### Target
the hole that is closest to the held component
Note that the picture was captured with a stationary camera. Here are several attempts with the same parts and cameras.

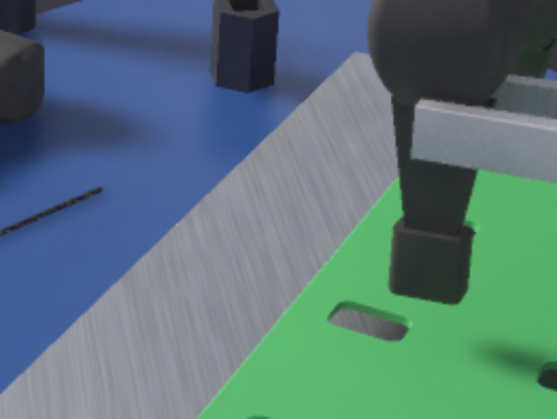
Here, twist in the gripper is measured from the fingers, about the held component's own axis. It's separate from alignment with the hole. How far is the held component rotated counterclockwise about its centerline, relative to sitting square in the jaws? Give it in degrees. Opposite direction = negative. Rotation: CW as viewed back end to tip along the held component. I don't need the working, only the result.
0

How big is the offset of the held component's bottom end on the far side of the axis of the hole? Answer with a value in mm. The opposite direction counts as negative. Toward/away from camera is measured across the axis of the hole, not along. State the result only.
-3.2

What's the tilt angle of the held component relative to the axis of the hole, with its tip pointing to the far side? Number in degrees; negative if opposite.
-8

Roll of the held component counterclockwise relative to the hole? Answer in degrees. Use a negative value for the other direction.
+4

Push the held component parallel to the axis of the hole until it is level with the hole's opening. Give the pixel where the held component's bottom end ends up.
[422, 335]

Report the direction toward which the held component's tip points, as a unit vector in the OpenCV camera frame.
[-0.04, 0.94, 0.35]

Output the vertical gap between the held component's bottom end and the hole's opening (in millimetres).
12.1

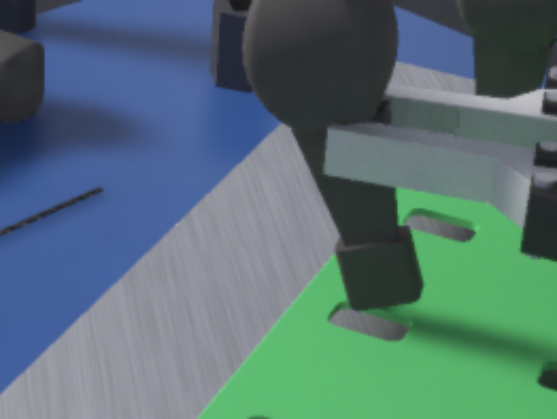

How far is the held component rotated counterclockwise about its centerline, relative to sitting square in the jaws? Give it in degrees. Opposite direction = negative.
+1

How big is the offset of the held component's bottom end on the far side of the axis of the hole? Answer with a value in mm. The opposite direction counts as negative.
+3.2

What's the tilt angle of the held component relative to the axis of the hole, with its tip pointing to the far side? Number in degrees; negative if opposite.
-7

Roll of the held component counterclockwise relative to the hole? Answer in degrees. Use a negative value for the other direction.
+12

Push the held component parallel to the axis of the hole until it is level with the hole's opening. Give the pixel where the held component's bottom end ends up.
[385, 315]

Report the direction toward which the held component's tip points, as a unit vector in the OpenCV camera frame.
[0.25, 0.91, 0.32]

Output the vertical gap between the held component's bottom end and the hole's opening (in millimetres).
4.9

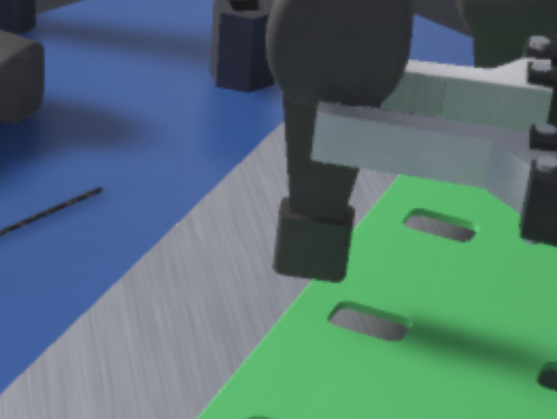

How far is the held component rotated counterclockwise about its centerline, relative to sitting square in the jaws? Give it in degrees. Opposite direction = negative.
0

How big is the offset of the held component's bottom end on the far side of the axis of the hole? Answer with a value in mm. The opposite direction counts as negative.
+5.2

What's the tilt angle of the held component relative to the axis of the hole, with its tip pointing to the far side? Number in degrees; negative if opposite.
+1

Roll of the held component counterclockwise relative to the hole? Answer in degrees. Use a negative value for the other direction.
+18

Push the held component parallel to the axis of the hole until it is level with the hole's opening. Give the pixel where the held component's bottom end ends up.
[306, 302]

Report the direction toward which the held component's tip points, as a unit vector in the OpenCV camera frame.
[-0.10, 0.87, 0.49]

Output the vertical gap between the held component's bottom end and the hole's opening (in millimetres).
9.8

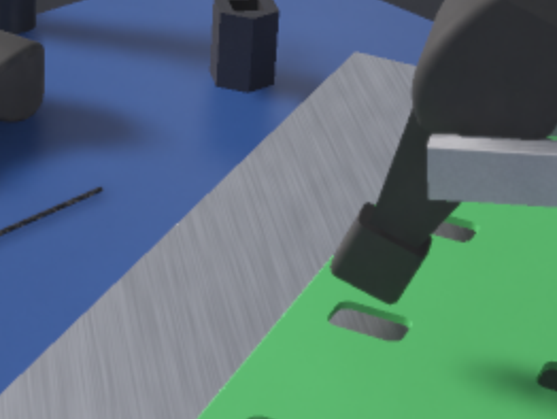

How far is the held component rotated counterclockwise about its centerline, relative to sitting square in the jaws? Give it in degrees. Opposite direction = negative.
+1

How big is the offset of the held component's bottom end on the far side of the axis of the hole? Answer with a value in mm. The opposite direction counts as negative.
-7.6

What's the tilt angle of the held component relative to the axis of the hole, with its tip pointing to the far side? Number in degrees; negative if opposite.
+6

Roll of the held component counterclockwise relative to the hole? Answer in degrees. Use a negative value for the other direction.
+10

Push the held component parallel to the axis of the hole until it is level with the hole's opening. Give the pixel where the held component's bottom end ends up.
[358, 337]

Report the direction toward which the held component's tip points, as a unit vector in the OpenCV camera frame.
[-0.40, 0.73, 0.56]

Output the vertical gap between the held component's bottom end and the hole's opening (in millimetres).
16.3

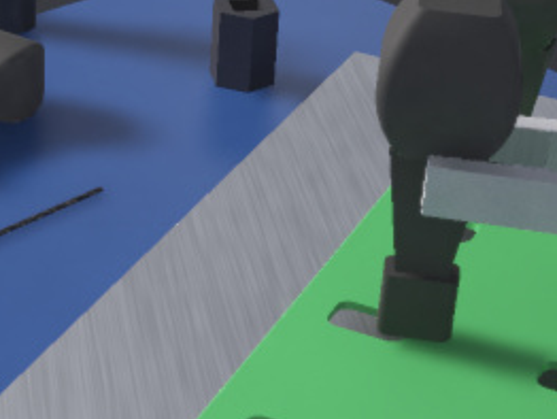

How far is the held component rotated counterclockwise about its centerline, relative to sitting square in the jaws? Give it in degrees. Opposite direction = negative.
0

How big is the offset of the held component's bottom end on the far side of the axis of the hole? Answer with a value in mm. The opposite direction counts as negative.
-3.4

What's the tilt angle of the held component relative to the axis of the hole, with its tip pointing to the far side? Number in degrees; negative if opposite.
-3

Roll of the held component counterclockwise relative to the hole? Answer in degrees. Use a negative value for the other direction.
+18

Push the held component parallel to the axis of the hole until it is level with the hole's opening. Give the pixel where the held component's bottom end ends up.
[412, 334]

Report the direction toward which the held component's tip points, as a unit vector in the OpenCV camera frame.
[-0.08, 0.89, 0.44]

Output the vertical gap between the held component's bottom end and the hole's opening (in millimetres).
1.8

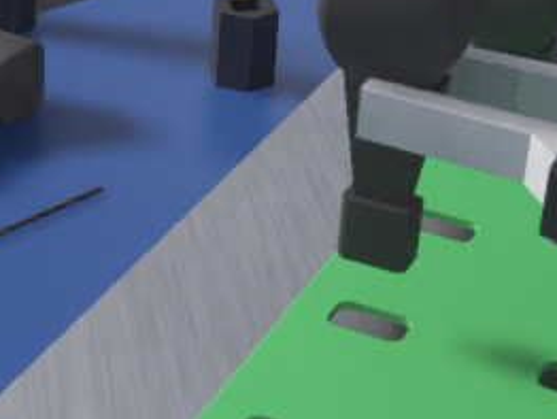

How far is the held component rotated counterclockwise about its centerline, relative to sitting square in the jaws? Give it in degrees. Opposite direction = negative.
0

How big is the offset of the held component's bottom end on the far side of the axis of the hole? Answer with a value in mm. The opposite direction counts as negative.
0.0

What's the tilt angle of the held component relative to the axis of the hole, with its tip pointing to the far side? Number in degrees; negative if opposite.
0

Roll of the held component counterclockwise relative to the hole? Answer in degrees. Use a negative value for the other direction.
0

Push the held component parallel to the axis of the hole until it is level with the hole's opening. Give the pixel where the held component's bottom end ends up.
[369, 321]

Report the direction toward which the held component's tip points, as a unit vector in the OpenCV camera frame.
[-0.06, 0.88, 0.48]

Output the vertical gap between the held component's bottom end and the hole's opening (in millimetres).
18.0

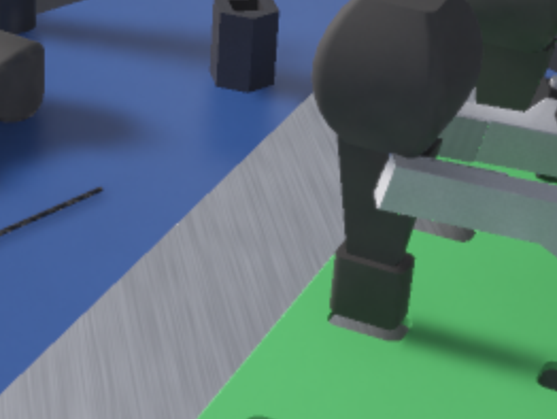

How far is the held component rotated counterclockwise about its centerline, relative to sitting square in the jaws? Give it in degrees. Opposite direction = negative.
-29

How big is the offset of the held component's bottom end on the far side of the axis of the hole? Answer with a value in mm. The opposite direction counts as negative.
+0.1

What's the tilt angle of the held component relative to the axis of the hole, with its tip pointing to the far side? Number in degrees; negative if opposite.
0

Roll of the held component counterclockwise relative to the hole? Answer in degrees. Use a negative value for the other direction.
0

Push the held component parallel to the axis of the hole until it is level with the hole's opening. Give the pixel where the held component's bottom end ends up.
[367, 320]

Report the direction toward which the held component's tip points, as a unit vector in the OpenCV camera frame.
[-0.07, 0.87, 0.48]

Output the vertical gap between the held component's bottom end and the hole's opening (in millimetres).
2.3

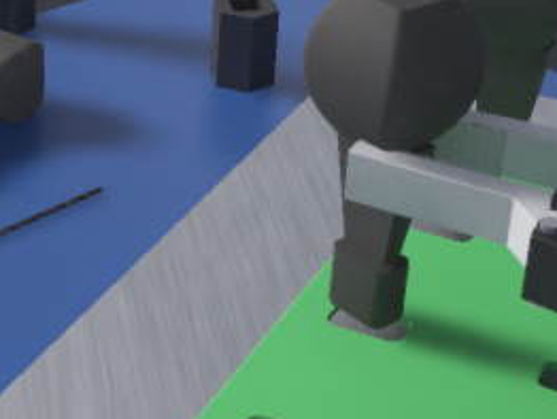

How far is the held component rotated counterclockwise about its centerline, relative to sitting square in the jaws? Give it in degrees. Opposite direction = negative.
-24

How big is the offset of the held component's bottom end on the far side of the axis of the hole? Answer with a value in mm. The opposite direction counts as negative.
+2.1

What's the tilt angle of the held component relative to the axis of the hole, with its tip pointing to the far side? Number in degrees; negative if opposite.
0

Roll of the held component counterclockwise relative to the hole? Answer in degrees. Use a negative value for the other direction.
-24

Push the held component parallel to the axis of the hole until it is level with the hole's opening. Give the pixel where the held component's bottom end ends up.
[364, 315]

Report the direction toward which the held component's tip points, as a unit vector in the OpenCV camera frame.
[-0.07, 0.87, 0.48]

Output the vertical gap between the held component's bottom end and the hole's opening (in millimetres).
1.9
